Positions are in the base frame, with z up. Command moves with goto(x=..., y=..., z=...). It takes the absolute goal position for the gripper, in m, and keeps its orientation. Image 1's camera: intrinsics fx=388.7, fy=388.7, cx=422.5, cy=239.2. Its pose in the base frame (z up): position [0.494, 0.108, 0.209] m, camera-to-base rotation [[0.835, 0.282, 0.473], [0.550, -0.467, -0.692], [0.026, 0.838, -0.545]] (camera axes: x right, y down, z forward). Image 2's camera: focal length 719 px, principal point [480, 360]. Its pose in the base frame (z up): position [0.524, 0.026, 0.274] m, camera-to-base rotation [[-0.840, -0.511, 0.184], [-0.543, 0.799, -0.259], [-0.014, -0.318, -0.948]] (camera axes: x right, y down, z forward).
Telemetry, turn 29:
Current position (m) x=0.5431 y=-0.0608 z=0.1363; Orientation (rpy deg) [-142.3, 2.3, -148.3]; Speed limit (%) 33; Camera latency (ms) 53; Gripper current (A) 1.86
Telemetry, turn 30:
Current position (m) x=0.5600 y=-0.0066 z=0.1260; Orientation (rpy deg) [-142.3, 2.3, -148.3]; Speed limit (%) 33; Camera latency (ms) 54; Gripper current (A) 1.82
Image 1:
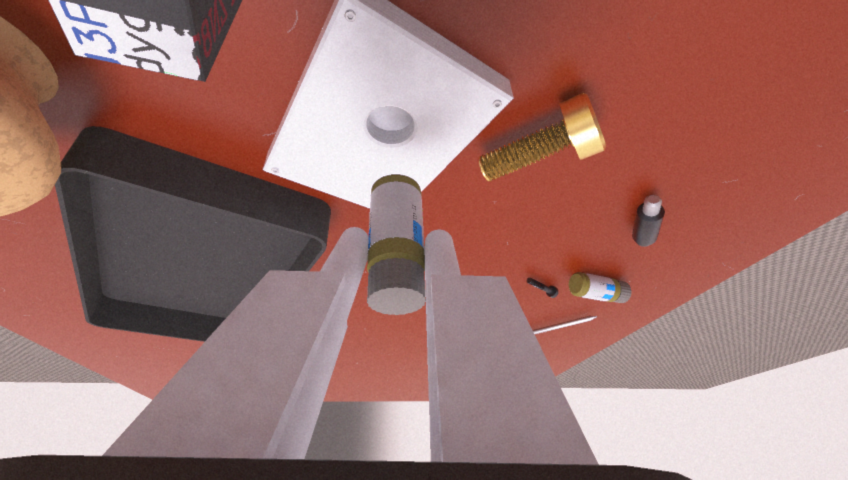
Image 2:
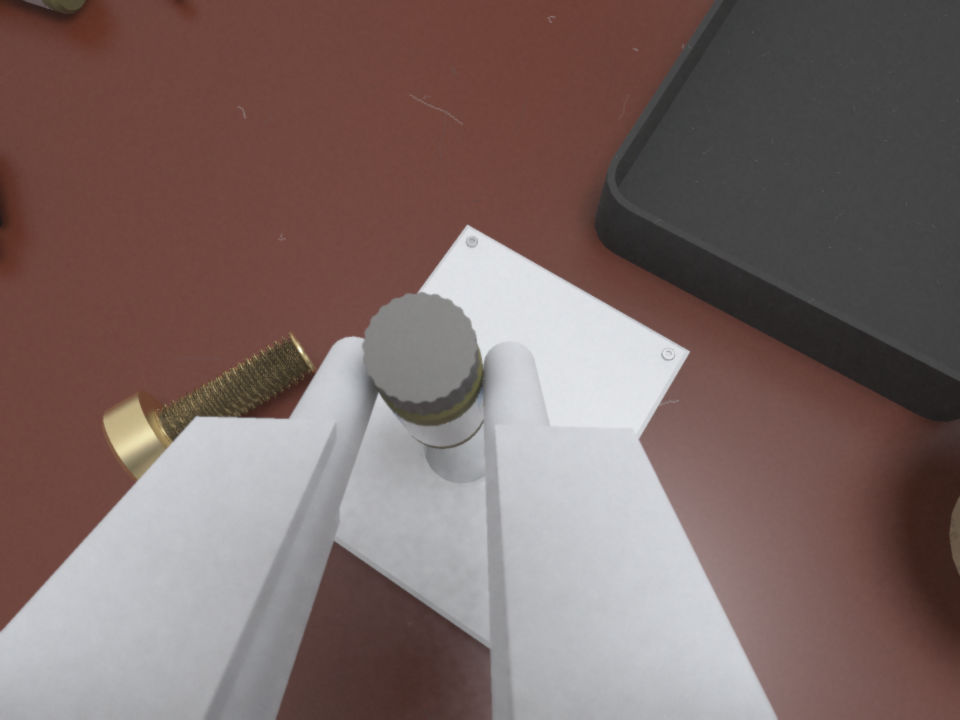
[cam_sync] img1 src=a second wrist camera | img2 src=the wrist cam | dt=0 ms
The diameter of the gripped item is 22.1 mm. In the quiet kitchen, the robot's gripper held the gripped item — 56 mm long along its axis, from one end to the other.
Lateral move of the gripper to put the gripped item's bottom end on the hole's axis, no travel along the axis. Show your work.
Now at x=0.5600 y=-0.0066 z=0.1260
Move by x=-0.0035 y=-0.0005 z=0.0000
x: 0.5600 - 0.0035 = 0.5565
y: -0.0066 - 0.0005 = -0.0071
z: 0.1260 + 0.0000 = 0.1260
So: goto(x=0.5565, y=-0.0071, z=0.1260)
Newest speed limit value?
33%
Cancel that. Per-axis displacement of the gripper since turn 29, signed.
x=0.0169 y=0.0542 z=-0.0103
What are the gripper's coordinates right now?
x=0.5600 y=-0.0066 z=0.1260
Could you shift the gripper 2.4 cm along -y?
goto(x=0.5600, y=-0.0306, z=0.1260)
